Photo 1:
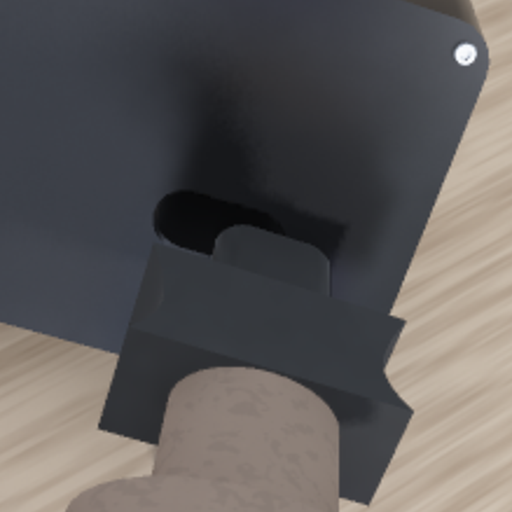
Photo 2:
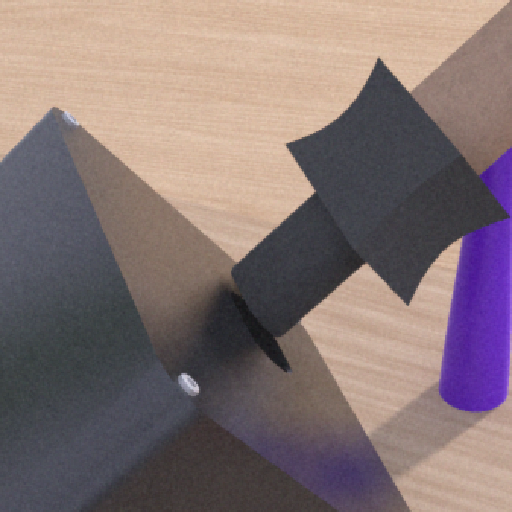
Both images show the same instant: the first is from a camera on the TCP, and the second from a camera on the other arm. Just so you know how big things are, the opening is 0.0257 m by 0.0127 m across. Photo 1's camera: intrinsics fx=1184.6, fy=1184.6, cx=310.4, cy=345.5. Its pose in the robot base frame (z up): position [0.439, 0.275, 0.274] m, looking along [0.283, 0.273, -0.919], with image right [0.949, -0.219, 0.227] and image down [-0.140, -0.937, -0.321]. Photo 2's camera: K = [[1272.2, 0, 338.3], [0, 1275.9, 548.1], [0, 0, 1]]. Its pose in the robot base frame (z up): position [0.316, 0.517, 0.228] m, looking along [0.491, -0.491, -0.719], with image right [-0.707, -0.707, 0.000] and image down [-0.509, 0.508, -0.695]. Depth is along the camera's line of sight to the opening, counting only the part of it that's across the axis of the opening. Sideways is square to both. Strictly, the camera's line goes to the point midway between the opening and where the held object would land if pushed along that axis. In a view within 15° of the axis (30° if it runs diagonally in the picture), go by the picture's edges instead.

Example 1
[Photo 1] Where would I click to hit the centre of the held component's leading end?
(272, 258)

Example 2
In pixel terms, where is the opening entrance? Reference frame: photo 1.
(219, 231)

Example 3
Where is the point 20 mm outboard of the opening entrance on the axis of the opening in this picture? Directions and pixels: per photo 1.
(210, 277)

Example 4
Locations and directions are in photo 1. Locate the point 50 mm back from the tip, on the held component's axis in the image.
(256, 399)

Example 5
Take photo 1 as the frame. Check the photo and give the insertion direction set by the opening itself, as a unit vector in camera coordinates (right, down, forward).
[0.02, -0.52, 0.86]

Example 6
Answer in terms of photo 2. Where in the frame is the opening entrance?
(261, 332)

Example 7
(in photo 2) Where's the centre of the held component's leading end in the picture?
(254, 304)

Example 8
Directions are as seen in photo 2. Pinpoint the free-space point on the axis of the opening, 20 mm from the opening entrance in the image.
(327, 271)

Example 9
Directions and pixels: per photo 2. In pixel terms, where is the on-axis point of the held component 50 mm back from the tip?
(421, 153)

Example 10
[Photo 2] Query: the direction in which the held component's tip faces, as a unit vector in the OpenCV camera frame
[-0.75, 0.61, 0.24]

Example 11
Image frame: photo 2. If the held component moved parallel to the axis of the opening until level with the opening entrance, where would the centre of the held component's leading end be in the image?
(250, 307)

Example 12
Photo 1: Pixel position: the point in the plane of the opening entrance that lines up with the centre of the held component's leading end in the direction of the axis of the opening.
(273, 255)

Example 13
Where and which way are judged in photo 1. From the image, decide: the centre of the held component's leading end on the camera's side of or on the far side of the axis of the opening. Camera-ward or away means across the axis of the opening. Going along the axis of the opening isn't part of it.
far side

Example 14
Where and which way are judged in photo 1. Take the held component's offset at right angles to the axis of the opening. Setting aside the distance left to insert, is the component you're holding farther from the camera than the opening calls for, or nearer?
Farther

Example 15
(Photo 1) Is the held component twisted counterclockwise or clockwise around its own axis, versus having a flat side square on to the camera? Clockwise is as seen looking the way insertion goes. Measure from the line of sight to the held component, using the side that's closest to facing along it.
clockwise

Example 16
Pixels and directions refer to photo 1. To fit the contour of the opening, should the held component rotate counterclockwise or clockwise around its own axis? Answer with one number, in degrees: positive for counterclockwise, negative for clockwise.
+1

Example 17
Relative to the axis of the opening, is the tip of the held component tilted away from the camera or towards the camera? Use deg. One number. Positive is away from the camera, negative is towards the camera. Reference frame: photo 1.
-1

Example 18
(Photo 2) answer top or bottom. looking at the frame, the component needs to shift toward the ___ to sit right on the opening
bottom

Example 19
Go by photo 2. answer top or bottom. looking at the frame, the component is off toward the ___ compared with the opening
top
